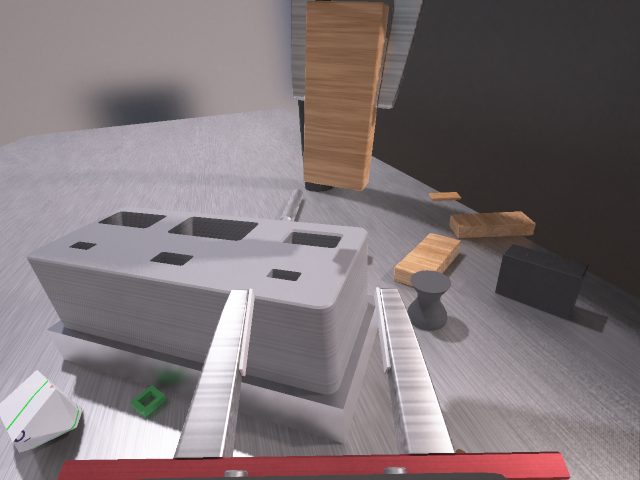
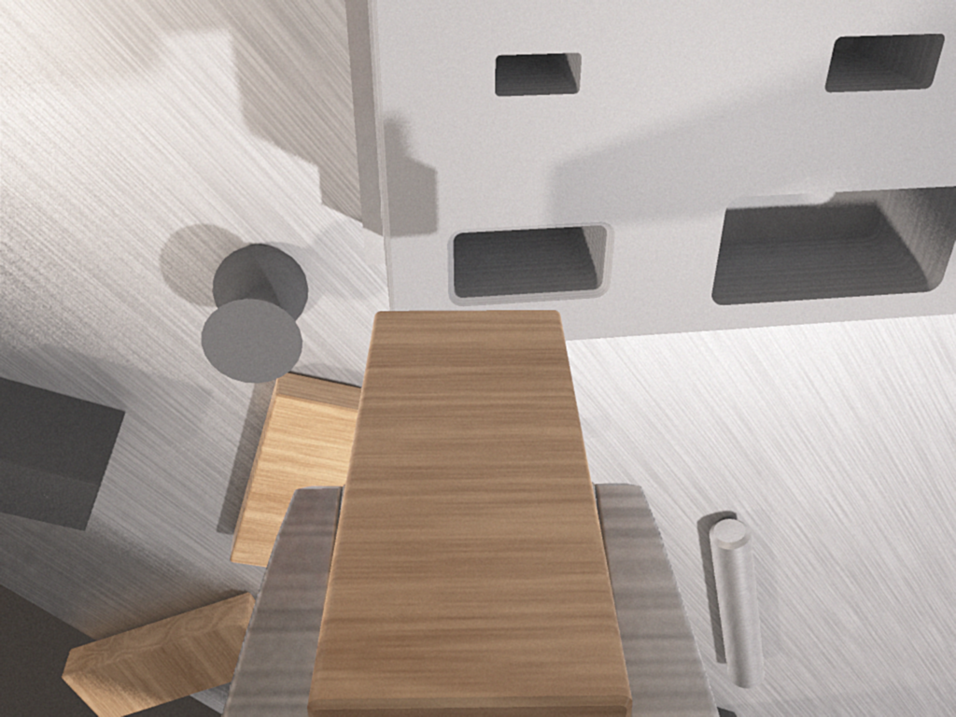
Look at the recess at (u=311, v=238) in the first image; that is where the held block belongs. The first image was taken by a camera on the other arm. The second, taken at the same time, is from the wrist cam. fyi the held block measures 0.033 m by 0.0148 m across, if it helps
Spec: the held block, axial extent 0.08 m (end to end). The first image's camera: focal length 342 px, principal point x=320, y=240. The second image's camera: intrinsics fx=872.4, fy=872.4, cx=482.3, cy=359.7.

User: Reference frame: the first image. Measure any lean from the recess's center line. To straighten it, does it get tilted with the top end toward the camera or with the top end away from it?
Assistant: Top away

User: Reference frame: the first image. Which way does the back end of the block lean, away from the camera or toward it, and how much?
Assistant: Toward the camera, 2 degrees.

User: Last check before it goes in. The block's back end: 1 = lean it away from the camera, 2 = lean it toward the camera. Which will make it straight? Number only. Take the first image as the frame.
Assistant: 1

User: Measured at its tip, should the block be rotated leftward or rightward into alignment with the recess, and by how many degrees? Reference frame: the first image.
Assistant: Rightward, 6°

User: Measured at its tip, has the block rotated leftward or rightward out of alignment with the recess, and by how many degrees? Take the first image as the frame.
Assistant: Leftward, 6°

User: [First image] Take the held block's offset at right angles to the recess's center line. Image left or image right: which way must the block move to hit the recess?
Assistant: Image left

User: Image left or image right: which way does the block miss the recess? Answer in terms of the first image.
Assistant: Image right

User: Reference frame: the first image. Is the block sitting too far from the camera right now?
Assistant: No
